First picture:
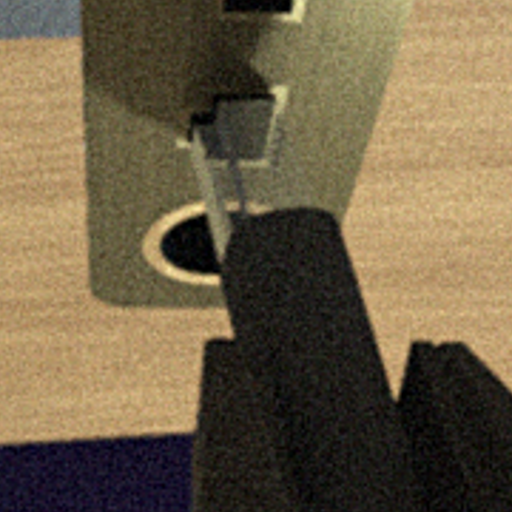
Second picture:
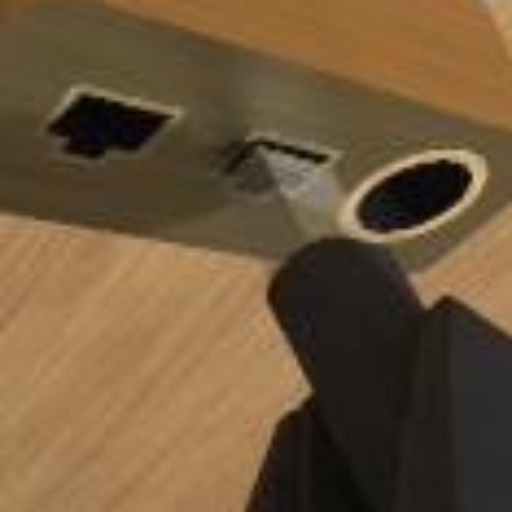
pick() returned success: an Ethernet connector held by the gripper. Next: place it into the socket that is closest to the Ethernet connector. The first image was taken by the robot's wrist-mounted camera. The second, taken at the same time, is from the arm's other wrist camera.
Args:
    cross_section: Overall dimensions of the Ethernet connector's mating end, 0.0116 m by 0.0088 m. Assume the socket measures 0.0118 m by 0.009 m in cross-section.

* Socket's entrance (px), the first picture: (239, 127)
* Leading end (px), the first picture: (241, 133)
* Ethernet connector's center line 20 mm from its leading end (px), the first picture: (288, 289)
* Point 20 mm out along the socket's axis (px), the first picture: (255, 282)
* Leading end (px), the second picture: (275, 174)
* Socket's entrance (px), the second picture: (277, 164)
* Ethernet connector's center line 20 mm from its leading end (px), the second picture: (348, 309)
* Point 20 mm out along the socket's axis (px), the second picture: (331, 314)
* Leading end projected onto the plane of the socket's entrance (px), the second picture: (270, 162)
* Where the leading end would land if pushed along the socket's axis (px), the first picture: (240, 121)
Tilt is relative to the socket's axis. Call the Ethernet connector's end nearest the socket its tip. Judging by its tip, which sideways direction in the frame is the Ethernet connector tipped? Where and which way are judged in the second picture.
Left
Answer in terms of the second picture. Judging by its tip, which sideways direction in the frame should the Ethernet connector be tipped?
Right
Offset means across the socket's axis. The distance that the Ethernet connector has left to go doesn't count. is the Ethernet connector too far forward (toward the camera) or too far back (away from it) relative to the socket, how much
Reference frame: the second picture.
too far forward, 0.8 mm
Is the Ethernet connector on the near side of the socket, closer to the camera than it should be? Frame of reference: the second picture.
Yes
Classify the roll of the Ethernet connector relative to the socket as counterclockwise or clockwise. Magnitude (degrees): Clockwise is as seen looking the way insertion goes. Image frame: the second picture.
2° clockwise
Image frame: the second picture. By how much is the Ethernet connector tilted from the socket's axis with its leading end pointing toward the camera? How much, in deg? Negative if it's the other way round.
-5
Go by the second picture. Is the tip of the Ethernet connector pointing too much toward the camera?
No
